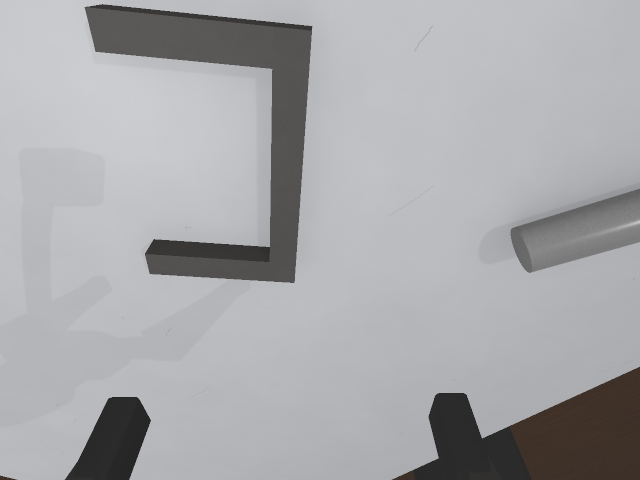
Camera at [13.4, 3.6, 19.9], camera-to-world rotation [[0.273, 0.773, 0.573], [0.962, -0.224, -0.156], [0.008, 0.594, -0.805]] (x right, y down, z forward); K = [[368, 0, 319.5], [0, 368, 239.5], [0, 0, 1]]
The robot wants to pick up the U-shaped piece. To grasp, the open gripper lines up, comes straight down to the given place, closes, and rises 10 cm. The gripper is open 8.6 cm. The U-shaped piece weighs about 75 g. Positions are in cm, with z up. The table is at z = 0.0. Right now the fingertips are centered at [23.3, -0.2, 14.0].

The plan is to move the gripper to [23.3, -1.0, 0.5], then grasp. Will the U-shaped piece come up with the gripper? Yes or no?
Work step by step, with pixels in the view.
Open fingertips: [217, 193] and [361, 191]
Their height above the table: 0.5 cm
Way in: clear.
The fingers overlap it by 1.1 cm from their tips.
Width at the pads: 1.7 cm
Once gripped, the pads press on it head-on.
Weight: about 75 g
Center of mass: [243, 173], 2.7 cm horizontally from the middle of where it's gripped
The pads can hold that.
Answer: Yes

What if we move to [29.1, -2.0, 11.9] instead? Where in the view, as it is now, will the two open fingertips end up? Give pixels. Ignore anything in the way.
[197, 435] and [390, 432]

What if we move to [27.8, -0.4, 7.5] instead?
[235, 331] and [402, 329]

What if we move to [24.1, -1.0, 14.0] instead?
[133, 424] and [405, 421]

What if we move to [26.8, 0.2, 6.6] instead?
[243, 304] and [409, 302]
